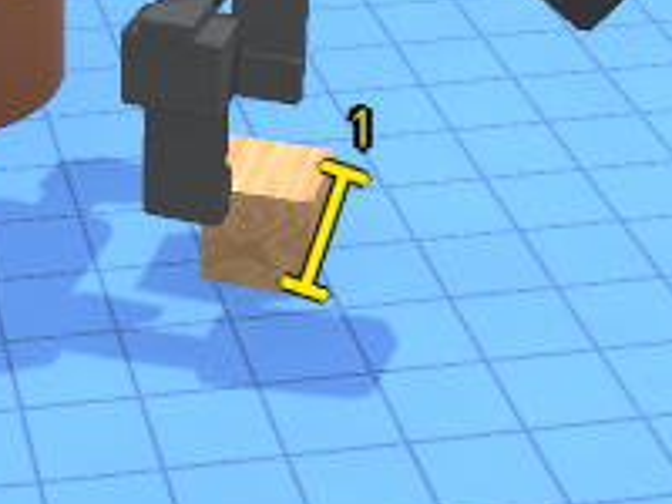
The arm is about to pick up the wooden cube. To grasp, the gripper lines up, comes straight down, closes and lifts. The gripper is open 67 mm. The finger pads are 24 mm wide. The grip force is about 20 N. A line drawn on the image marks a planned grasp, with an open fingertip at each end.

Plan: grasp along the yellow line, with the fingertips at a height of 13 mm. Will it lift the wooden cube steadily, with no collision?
Yes.
